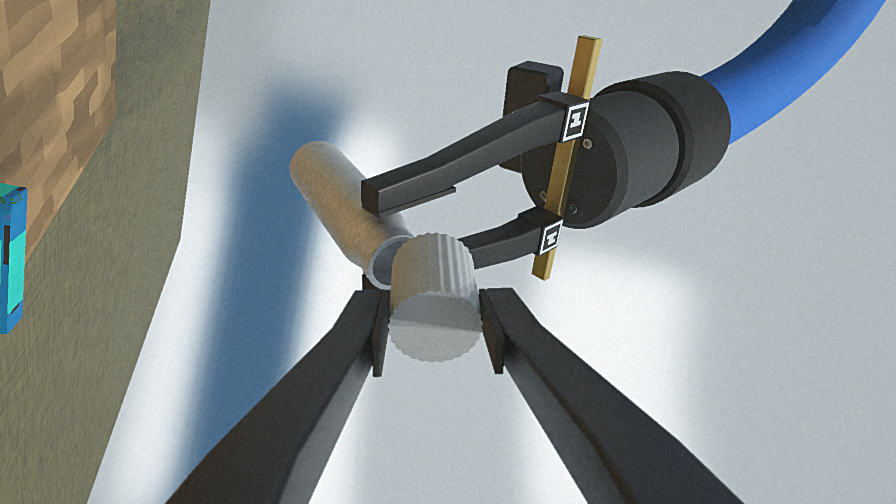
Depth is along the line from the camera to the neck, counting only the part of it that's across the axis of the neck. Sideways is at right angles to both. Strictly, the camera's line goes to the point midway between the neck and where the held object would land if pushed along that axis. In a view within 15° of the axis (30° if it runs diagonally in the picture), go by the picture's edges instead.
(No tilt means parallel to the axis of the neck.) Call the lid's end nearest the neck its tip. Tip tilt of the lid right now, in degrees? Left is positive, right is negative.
-22.1°
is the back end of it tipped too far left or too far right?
left
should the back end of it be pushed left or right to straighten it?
right
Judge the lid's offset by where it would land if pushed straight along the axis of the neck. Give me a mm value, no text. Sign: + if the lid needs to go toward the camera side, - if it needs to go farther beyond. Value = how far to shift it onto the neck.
5.0
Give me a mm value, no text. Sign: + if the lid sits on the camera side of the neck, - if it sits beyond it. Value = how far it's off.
-5.0
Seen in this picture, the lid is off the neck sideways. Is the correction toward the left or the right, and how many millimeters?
Toward the left, 8.3 mm
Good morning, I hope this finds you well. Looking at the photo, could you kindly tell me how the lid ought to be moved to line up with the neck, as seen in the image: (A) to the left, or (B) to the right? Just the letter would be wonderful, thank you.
A
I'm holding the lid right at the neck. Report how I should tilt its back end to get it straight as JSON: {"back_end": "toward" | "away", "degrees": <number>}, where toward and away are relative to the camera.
{"back_end": "away", "degrees": 14.9}
